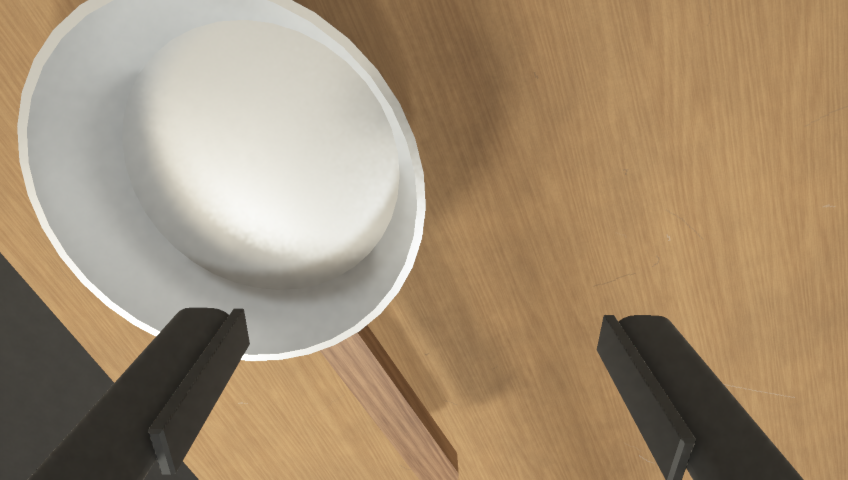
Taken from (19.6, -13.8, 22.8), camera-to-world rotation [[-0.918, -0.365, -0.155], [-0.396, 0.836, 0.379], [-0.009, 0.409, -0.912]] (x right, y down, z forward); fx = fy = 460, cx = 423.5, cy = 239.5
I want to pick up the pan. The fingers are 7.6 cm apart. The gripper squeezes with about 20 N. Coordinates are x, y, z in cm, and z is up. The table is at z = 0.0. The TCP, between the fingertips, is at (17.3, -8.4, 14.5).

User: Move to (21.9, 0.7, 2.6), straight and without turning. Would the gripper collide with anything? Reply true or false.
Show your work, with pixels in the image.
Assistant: Path of the gripper's tip: (423, 328) to (272, 299)
Height above the table: 14.5 cm to 2.6 cm
After 12.7 cm, a finger hits the pan at (374, 309).
Answer: true
